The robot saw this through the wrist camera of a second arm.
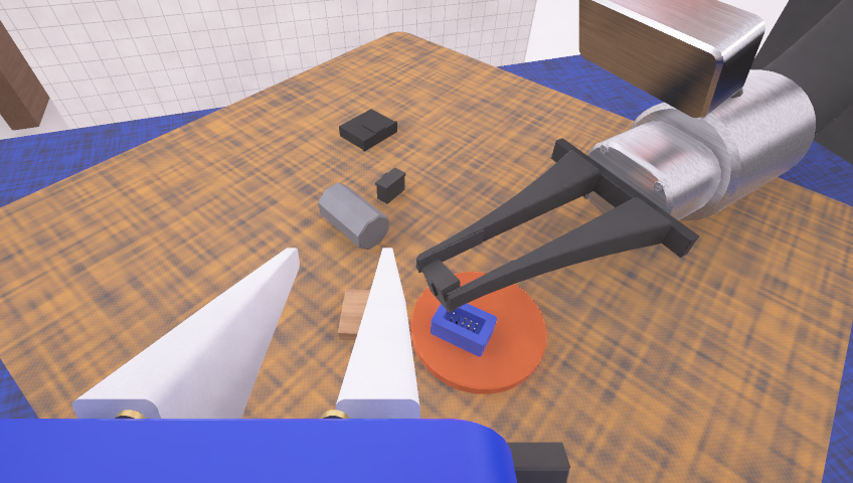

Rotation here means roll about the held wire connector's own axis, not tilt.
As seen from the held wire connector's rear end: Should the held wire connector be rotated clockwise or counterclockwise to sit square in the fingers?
counterclockwise

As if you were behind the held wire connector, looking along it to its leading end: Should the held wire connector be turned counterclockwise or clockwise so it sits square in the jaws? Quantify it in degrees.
counterclockwise, 2.7°

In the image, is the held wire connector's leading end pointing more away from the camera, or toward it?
away
